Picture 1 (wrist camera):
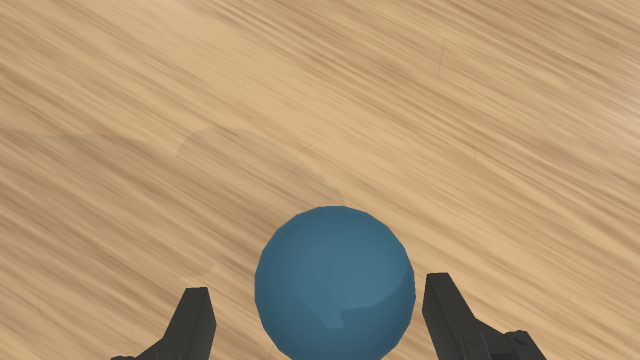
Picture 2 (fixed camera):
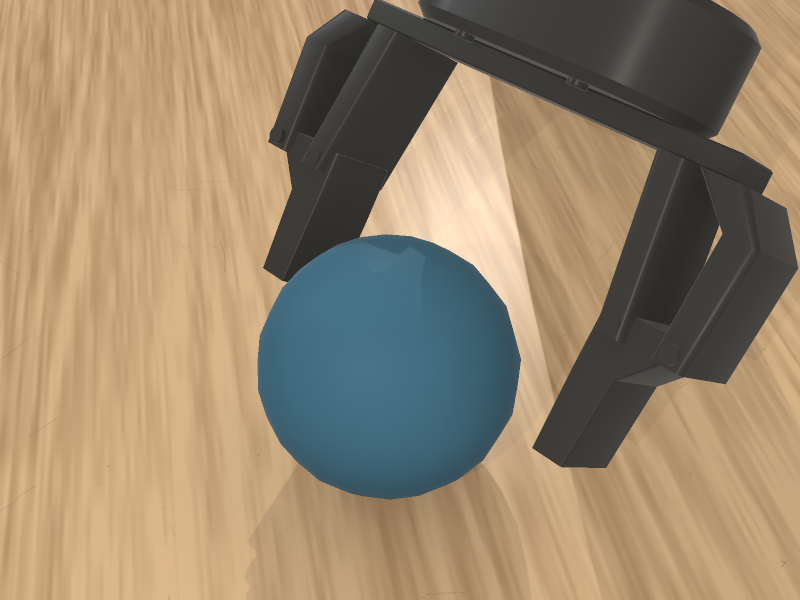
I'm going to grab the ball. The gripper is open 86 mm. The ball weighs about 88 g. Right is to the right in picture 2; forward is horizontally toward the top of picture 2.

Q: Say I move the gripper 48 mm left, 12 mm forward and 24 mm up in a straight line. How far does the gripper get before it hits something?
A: About 24 mm
